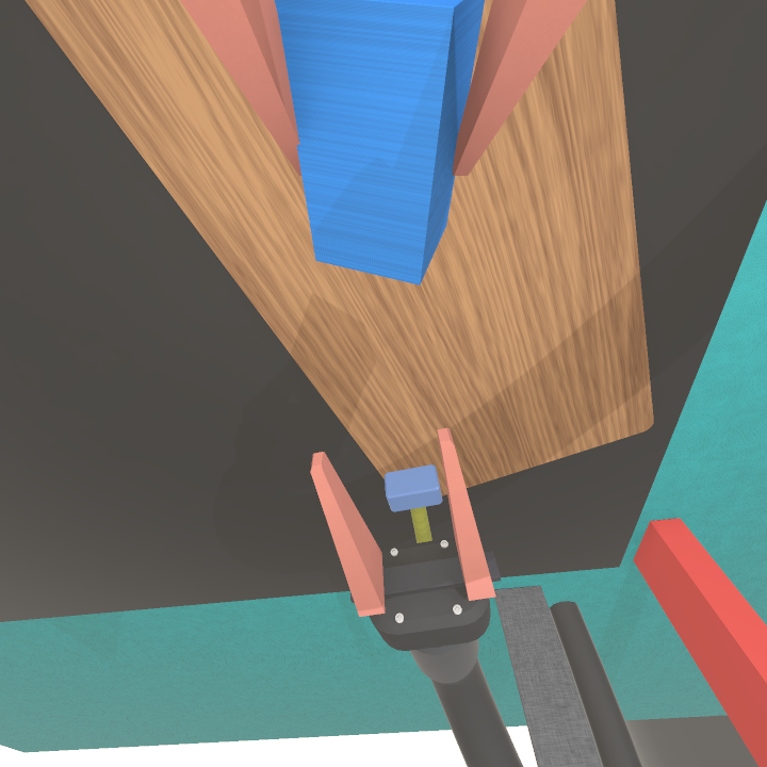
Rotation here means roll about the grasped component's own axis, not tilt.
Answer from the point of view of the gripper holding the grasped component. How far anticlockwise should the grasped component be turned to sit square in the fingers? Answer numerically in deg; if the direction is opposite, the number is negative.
19.3
